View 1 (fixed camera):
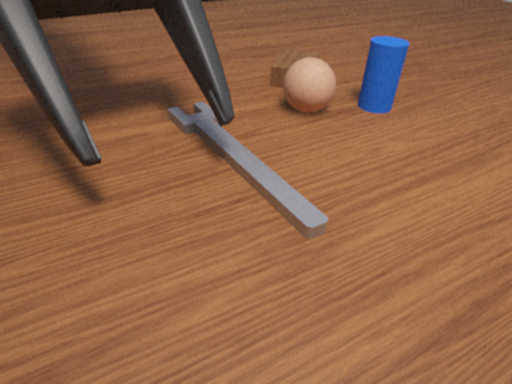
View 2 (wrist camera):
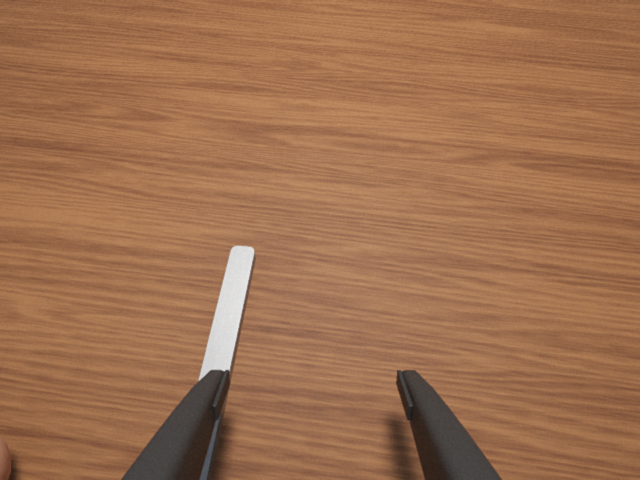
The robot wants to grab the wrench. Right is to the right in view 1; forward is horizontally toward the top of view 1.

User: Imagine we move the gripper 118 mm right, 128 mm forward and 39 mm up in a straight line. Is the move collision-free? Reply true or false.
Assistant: true
